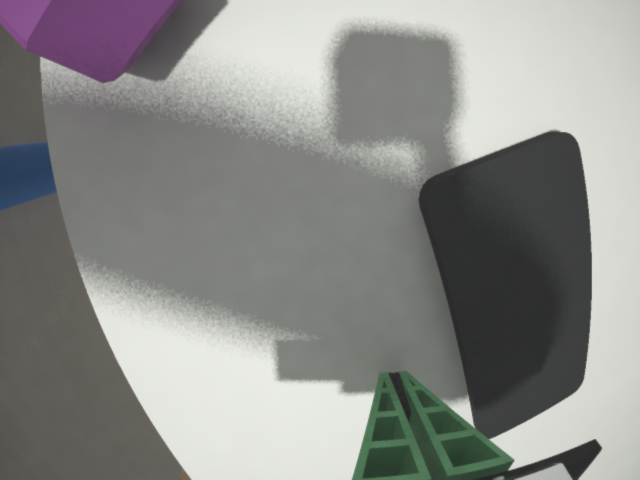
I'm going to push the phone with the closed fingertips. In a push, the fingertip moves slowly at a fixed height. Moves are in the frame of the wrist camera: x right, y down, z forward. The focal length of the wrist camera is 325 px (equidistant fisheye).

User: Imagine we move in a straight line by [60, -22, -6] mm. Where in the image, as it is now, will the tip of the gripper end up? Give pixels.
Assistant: [519, 325]

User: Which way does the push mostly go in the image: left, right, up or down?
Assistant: right

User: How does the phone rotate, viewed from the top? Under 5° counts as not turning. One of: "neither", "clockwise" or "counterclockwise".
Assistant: neither
